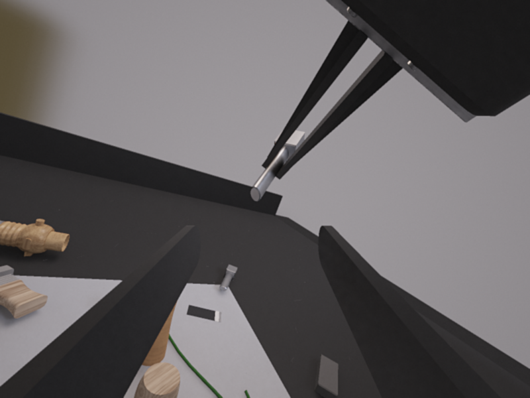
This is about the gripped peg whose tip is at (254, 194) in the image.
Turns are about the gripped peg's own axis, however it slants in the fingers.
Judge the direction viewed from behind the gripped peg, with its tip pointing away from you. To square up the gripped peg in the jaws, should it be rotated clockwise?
no

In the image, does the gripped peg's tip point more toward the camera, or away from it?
toward
